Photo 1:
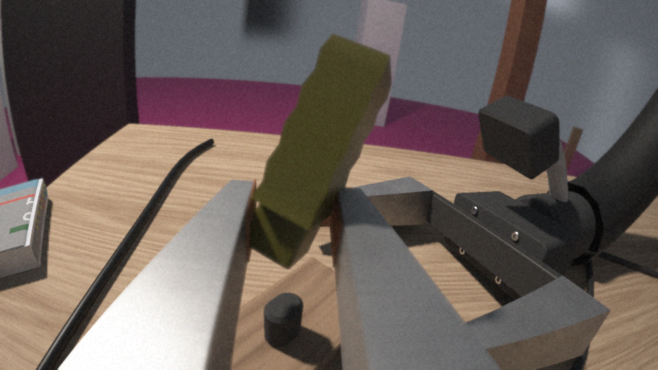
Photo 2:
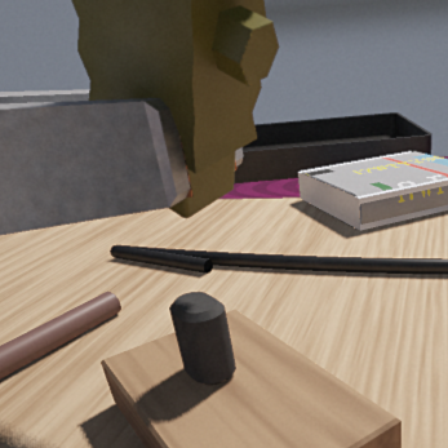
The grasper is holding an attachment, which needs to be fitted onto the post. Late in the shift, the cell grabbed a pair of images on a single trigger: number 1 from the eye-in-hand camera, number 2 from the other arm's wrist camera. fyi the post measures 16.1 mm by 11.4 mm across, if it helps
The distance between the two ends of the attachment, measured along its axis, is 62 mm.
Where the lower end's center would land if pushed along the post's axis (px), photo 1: (275, 303)

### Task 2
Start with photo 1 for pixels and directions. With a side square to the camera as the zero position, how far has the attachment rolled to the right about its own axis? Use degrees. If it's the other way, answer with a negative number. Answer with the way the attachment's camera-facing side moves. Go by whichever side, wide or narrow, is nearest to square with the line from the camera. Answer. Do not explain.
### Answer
-14
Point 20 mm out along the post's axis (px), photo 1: (286, 267)
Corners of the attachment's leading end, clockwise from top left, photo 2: (116, 174), (169, 147), (235, 188), (186, 221)
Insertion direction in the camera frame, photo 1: [-0.13, 0.87, 0.48]

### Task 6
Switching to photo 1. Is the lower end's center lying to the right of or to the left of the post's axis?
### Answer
Left

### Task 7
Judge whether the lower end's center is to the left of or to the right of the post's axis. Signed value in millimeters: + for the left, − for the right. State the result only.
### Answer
3.1

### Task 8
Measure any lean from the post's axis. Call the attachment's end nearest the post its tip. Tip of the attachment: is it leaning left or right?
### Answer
Left.

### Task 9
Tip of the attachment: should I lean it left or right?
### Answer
Right.
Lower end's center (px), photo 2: (177, 182)
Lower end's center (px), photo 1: (277, 248)

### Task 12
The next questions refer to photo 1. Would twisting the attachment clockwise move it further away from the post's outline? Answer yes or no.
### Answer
No

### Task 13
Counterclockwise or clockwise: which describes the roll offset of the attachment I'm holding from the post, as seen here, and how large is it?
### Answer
Counterclockwise, 19°.

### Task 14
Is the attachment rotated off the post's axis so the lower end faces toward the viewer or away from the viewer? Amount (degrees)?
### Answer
Toward, 19°

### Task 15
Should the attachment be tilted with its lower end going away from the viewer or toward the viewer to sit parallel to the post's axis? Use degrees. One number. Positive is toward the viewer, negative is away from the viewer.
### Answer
-19

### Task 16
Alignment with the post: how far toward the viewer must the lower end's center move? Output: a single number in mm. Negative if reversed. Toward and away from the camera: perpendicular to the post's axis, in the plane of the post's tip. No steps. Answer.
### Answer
0.3

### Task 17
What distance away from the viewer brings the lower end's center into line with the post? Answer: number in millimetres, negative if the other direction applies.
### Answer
-0.3

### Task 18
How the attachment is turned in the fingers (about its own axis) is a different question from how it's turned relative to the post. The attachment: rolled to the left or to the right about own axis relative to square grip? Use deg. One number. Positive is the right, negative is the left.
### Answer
-19
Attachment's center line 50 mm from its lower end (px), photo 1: (348, 95)
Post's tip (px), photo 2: (195, 301)
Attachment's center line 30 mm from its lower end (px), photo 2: (169, 38)
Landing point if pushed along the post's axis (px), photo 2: (201, 296)
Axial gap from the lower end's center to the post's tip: 27.9 mm
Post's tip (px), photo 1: (283, 304)

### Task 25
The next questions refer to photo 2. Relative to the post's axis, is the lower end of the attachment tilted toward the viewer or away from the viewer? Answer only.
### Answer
Away

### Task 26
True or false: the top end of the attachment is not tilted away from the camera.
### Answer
True

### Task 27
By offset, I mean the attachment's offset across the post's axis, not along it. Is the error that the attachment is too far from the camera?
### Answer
Yes

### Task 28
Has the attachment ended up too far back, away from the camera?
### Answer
Yes
